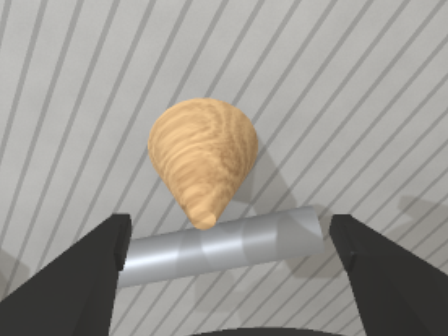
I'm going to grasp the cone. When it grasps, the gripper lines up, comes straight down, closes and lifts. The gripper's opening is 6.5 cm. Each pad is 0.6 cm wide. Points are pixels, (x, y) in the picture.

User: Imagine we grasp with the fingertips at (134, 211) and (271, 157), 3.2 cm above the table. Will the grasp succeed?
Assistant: Yes
